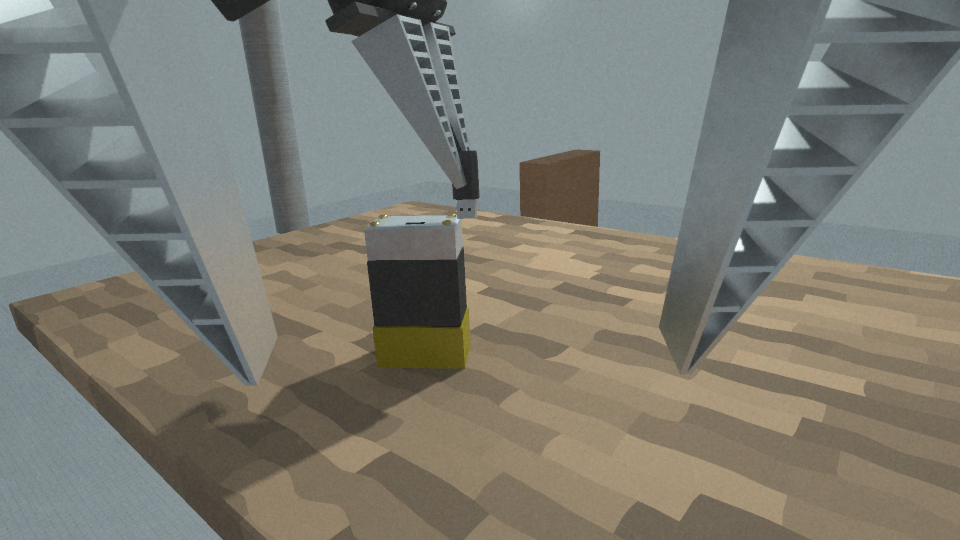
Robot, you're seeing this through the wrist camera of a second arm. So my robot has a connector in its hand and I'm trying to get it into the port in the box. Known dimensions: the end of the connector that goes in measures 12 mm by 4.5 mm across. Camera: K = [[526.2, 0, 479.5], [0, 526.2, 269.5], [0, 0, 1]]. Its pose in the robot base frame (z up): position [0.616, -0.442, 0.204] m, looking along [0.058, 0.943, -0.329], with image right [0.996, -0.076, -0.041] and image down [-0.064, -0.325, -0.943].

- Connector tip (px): [467, 218]
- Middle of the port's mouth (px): [415, 223]
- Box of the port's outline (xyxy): [404, 222, 425, 224]
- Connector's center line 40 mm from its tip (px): [463, 152]
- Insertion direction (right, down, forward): [0.04, 0.94, 0.33]
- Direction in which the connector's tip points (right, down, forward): [0.05, 0.98, 0.19]
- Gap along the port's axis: 2.2 mm
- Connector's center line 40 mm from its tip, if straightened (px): [463, 153]
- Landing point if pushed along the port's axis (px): [467, 221]
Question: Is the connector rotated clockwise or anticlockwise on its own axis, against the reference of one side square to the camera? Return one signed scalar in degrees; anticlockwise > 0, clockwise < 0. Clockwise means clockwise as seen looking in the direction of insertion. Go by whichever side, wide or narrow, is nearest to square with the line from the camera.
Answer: -20
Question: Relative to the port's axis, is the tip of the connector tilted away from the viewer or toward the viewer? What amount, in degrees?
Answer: Toward, 8°
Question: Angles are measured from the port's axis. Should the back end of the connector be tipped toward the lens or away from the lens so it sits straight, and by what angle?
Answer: Toward the lens, 8°
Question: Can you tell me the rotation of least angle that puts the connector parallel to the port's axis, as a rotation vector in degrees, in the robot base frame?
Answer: [8, 0, 0]
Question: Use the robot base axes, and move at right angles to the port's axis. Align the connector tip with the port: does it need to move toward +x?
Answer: No
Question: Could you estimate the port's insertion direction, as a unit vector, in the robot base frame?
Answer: [0.00, 0.00, -1.00]
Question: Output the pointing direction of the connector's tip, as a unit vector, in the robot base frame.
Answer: [-0.01, -0.14, -0.99]
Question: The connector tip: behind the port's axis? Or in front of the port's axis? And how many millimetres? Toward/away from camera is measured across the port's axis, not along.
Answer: Can't tell exactly from this view: somewhere between 13.0 mm in front and 1.0 mm in front. I'd look again from closer, or from another side.
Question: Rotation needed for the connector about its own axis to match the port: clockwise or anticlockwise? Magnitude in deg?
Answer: Anticlockwise, 13°
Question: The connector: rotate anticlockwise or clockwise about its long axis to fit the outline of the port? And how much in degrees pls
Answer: Anticlockwise, 13°
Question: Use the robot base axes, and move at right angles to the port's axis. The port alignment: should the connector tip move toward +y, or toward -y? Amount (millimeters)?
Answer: Hard to tell from this view: somewhere between 2.0 mm +y and 13.0 mm +y. I'd look again from closer, or from another side.
